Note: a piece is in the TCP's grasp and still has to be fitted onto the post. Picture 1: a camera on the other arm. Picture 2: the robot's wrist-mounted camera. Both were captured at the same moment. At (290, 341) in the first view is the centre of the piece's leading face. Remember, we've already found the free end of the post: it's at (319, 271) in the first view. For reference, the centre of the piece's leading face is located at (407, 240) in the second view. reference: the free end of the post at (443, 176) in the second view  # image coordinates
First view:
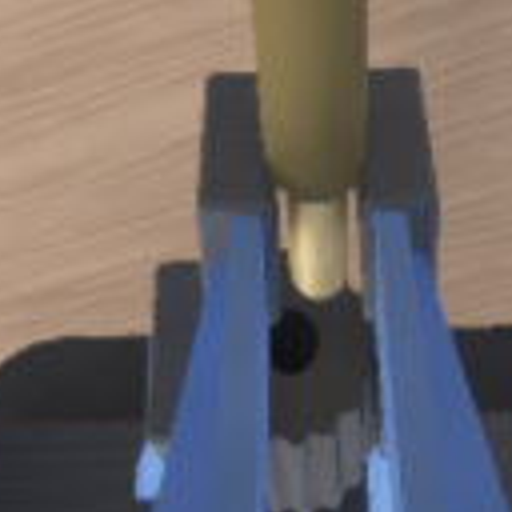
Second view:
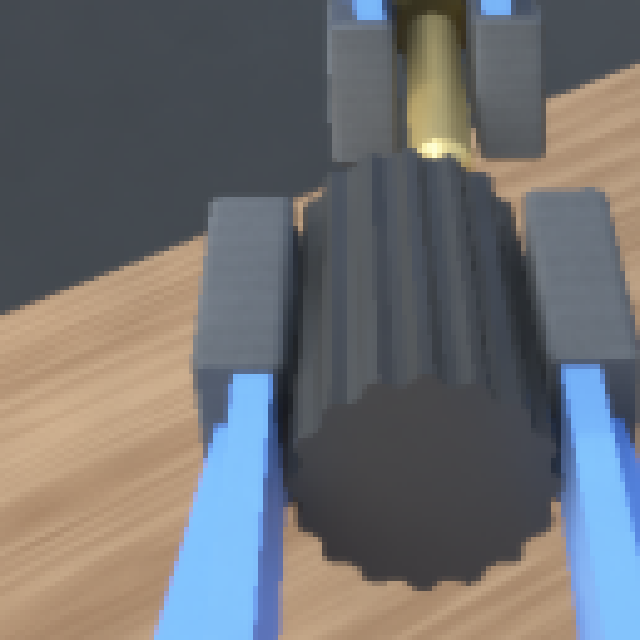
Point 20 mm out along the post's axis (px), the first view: (322, 351)
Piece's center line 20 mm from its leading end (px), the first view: (298, 409)
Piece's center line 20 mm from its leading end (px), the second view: (422, 449)
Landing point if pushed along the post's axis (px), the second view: (404, 156)
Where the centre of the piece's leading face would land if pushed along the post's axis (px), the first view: (287, 297)

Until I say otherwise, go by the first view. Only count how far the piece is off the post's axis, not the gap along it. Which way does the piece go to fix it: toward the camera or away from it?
Away from the camera, 2.2 mm.

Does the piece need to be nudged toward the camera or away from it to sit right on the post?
Away from it

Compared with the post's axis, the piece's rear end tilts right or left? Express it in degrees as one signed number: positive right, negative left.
1.1

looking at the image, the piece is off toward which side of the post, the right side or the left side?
the left side

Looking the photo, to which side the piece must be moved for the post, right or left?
Right
